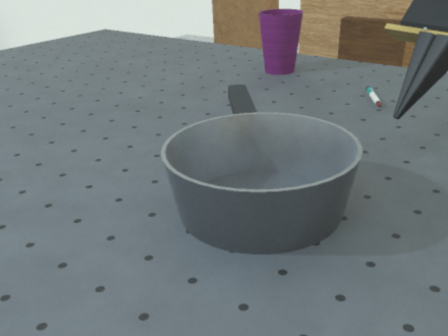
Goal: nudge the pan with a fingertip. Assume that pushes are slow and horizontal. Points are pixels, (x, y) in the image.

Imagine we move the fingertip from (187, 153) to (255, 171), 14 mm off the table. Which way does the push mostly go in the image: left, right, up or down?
right

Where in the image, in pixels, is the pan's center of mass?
(259, 182)

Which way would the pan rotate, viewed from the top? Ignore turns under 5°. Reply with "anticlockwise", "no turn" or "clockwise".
clockwise
